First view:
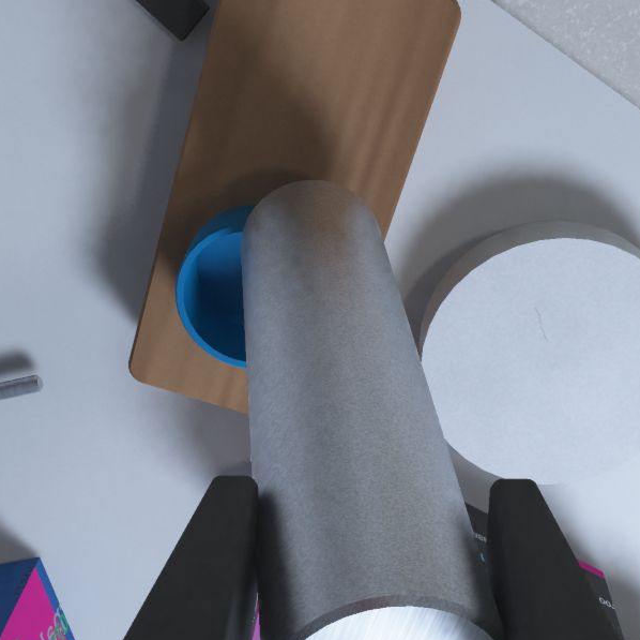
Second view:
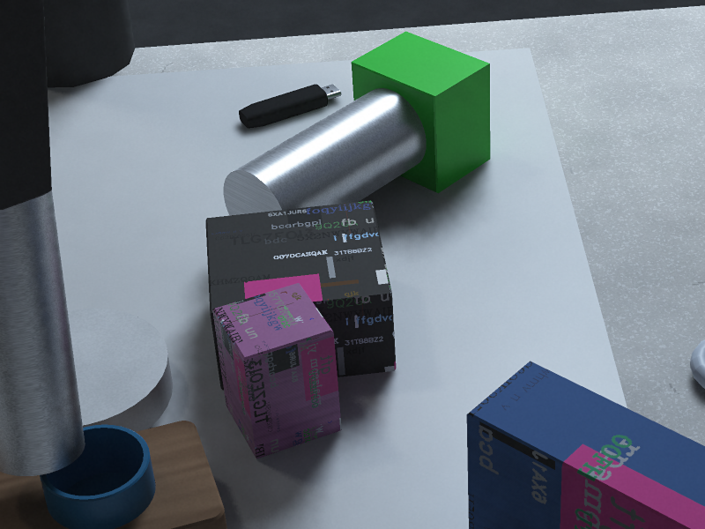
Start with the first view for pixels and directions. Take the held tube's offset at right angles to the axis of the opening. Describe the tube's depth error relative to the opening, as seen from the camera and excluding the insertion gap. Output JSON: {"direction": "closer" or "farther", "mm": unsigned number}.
{"direction": "closer", "mm": 14}
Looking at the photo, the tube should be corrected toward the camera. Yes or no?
No
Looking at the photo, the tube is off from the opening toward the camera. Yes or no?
Yes
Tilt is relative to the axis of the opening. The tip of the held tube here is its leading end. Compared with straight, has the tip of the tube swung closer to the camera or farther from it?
closer
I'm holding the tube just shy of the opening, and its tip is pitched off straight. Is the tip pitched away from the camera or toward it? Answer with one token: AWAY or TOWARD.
TOWARD
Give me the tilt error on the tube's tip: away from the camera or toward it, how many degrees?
Toward the camera, 5°
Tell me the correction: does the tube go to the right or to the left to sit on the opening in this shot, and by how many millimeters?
To the left, 8 millimeters
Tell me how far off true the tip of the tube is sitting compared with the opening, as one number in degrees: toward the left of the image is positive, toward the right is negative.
9°
